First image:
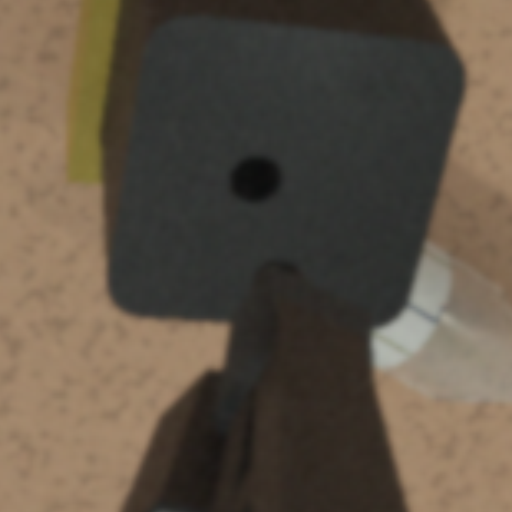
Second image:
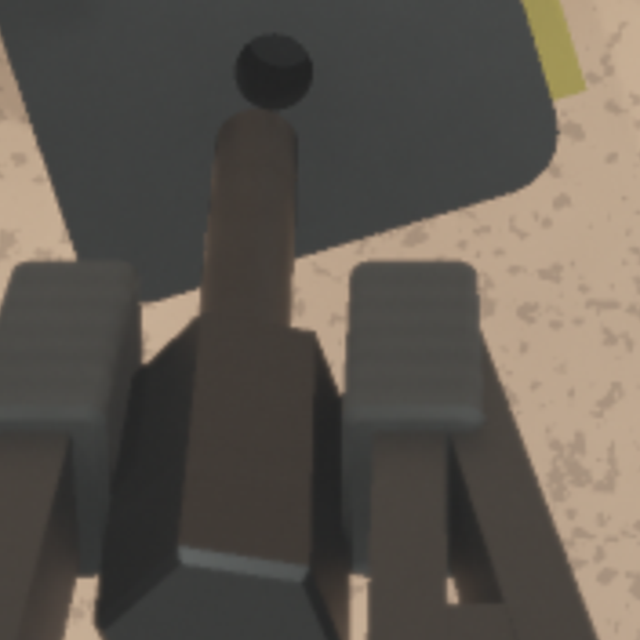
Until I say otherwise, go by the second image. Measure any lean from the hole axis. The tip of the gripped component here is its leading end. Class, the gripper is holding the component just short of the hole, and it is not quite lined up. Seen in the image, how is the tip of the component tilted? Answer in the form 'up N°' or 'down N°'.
up 18°
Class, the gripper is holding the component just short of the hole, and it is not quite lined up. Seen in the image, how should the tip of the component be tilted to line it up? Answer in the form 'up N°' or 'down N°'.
down 18°
